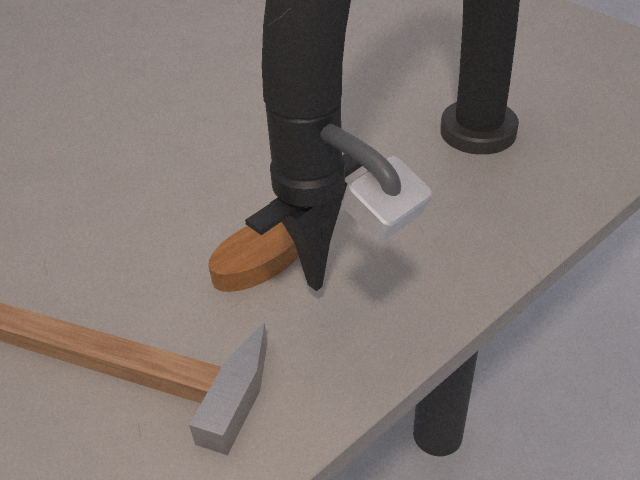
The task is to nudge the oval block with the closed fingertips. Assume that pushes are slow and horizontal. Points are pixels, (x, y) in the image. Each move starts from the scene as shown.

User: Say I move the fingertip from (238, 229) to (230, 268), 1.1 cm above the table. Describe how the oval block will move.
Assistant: It slides, and turns counterclockwise by about 30° (seen from above).

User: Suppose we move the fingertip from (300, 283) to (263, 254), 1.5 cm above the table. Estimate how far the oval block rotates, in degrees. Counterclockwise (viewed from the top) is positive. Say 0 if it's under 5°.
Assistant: 0

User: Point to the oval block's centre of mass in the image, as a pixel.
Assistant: (258, 252)

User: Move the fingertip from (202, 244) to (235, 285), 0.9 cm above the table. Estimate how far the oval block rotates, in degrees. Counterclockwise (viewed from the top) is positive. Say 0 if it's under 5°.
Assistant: 37

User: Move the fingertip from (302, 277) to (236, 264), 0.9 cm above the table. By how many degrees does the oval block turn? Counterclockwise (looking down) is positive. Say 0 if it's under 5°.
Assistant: -36

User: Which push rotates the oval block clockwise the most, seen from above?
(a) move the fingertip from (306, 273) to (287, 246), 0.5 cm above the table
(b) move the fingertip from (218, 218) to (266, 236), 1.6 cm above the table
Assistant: (b)

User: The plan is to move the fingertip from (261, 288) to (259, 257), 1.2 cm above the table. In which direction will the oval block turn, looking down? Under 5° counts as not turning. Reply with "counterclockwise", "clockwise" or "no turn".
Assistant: no turn

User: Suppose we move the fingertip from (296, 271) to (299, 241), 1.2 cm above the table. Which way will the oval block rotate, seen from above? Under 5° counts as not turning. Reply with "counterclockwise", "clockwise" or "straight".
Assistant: counterclockwise

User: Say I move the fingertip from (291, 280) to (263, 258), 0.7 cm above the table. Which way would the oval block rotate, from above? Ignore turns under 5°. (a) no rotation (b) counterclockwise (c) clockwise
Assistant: a

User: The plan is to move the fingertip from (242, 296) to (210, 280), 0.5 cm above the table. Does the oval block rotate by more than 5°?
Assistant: Yes

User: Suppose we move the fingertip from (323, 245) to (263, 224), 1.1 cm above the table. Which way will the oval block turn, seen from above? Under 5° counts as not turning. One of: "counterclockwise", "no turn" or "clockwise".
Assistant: counterclockwise

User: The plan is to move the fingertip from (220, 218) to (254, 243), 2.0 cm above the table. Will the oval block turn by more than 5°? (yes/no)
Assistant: no

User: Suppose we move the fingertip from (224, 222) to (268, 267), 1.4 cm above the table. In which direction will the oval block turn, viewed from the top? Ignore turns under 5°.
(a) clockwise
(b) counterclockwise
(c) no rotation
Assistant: b
